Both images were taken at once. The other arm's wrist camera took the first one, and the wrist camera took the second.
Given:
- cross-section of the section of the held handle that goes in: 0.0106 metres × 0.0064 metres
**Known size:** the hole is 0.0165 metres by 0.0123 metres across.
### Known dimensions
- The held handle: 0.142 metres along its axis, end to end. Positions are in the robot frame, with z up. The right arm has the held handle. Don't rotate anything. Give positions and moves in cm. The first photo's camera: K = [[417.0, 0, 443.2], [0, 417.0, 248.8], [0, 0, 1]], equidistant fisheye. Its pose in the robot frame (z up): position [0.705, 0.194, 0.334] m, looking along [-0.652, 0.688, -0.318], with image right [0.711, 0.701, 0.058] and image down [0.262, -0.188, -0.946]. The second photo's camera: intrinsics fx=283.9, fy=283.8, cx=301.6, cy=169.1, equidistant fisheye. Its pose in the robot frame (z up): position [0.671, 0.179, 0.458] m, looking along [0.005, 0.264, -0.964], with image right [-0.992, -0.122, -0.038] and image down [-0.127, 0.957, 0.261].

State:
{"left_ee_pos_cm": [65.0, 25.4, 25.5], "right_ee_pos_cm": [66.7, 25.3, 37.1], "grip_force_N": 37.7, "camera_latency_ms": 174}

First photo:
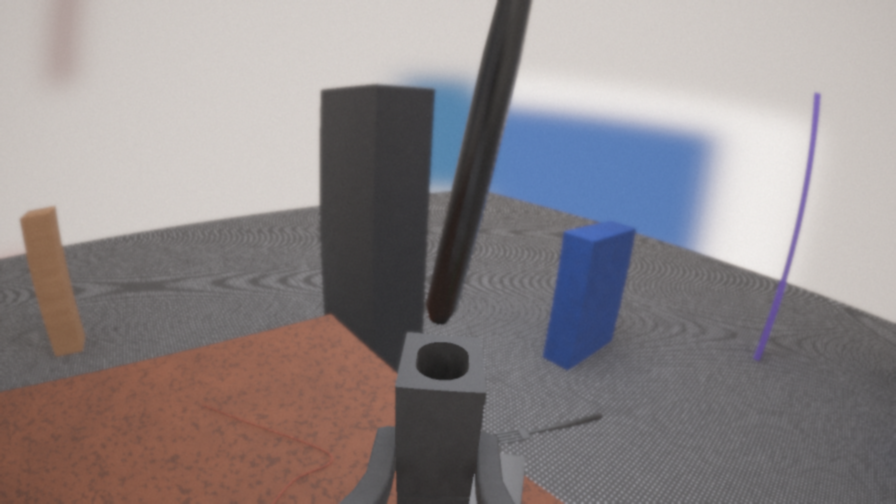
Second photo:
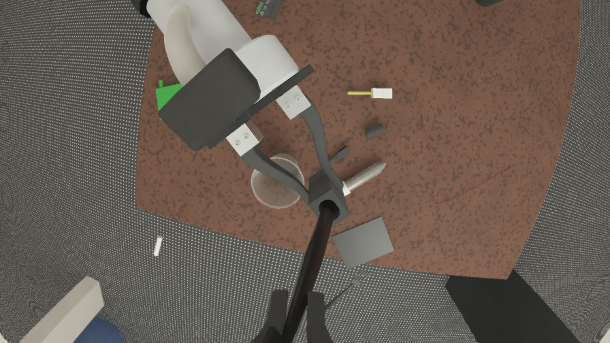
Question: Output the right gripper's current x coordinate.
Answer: 66.7
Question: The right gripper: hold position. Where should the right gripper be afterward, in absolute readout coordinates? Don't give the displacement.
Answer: [66.7, 25.3, 37.1]
